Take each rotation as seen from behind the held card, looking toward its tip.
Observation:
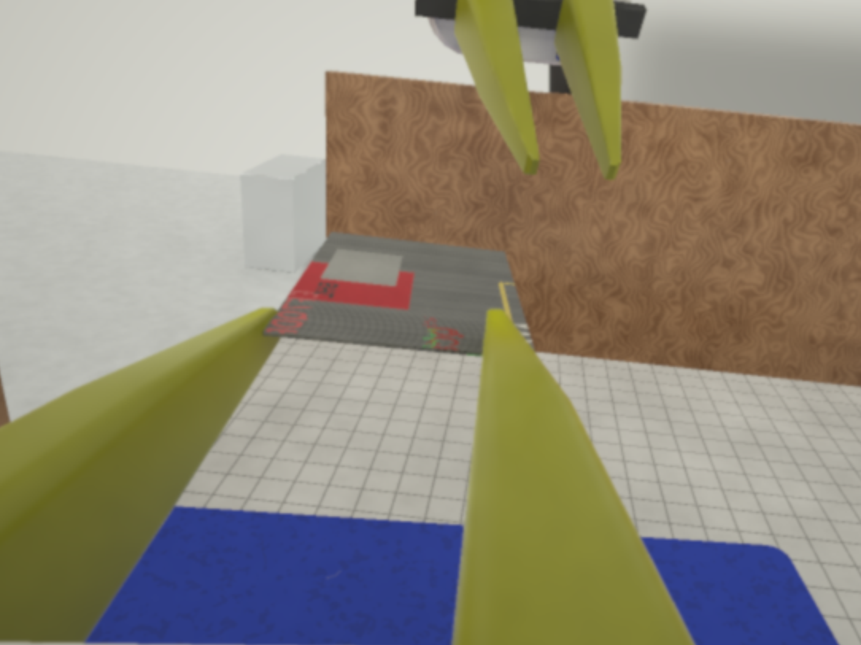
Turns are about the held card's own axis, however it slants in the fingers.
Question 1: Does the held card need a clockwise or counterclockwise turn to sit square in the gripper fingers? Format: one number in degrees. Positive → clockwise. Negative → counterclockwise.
-7
